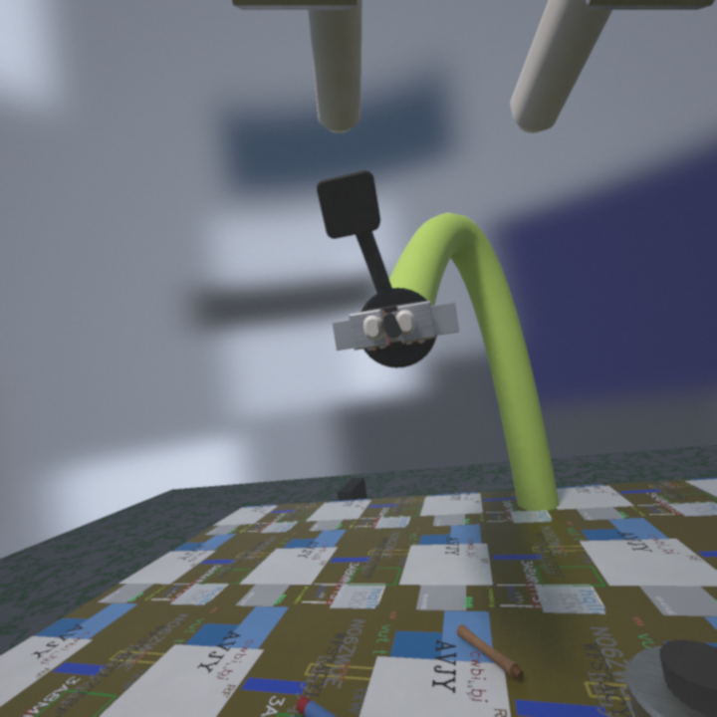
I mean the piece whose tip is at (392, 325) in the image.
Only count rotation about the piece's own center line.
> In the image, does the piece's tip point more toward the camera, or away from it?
Toward
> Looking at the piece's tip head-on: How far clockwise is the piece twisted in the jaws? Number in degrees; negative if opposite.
-16
